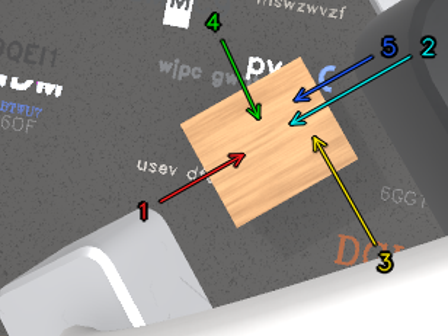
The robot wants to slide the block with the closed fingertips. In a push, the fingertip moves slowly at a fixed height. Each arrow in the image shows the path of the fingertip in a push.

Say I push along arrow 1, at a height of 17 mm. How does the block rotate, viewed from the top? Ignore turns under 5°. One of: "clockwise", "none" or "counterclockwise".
none
